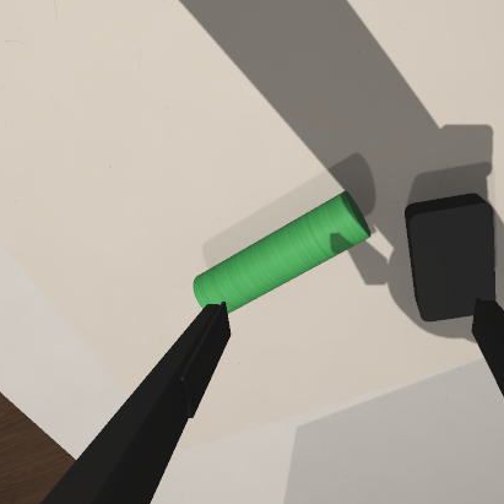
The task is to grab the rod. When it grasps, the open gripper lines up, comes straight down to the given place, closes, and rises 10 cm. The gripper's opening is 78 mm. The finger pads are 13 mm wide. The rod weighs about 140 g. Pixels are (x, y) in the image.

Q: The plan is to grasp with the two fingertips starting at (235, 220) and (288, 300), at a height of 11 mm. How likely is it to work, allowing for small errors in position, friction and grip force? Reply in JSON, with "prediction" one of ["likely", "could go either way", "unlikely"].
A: {"prediction": "likely"}
